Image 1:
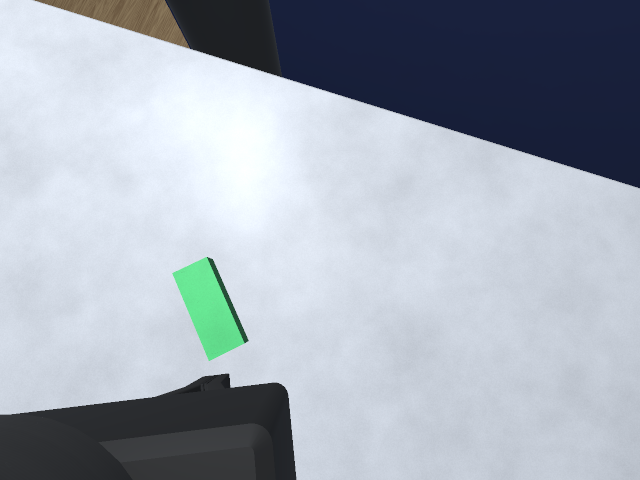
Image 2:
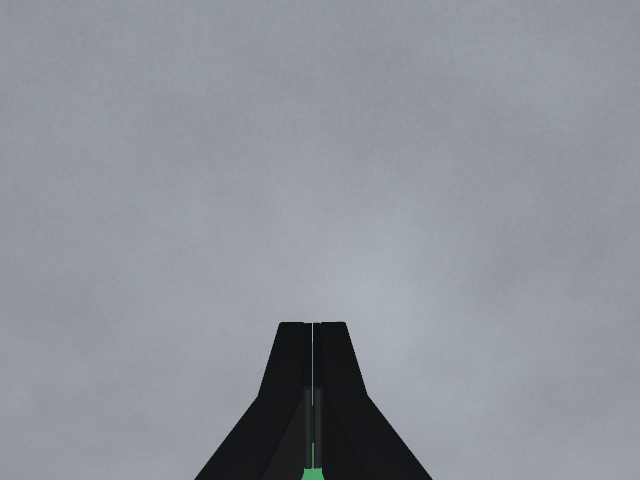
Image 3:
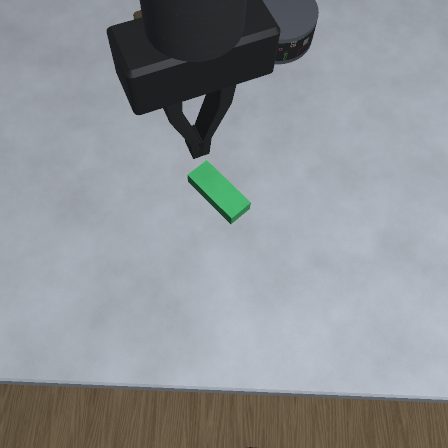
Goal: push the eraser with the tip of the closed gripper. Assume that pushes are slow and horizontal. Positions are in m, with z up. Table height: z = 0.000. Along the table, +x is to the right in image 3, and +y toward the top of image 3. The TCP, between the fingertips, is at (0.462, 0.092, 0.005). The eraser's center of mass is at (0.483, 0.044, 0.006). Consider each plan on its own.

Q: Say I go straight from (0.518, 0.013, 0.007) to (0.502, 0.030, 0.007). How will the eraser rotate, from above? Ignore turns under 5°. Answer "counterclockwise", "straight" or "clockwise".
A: straight

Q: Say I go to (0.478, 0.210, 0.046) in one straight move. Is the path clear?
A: Yes.

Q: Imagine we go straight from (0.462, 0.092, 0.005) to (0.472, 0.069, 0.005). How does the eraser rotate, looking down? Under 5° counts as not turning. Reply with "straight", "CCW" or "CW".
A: straight

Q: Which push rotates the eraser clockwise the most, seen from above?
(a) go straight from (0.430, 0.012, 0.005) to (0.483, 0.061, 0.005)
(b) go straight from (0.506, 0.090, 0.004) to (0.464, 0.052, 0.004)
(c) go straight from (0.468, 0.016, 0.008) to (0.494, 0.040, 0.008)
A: (a)

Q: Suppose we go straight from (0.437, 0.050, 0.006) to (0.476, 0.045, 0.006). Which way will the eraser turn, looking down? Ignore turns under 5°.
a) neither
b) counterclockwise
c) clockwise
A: c

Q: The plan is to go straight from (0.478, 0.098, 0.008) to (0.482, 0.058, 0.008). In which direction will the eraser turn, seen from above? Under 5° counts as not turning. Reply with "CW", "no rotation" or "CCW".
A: CCW

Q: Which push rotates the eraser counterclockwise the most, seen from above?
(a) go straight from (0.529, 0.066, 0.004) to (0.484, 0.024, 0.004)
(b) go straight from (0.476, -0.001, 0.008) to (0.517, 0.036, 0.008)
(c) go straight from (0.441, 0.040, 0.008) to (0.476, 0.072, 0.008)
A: (b)

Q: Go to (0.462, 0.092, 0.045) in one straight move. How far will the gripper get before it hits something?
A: All the way
